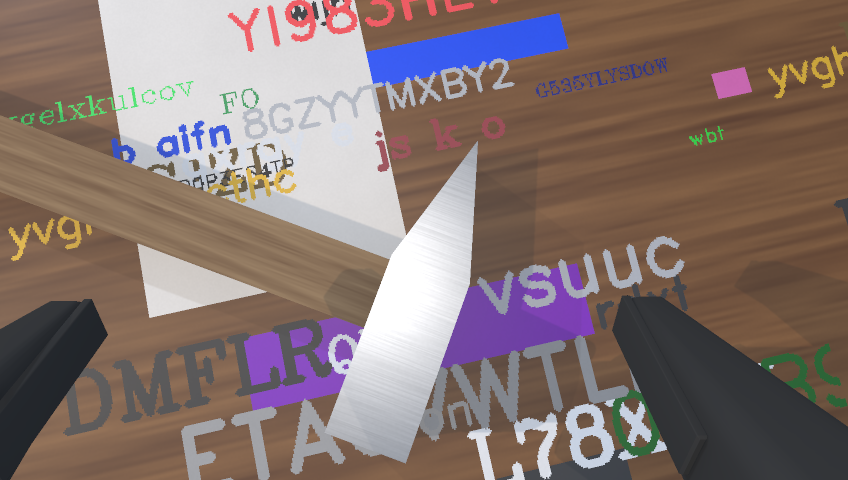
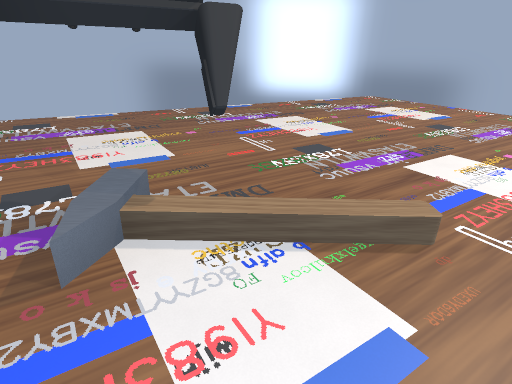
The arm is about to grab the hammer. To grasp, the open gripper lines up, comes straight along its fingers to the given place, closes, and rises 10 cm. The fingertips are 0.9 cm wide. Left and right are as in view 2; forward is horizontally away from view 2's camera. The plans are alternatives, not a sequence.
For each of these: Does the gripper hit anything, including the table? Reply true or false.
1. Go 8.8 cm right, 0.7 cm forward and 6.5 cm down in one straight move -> true
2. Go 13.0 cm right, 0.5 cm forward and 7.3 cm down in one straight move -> true
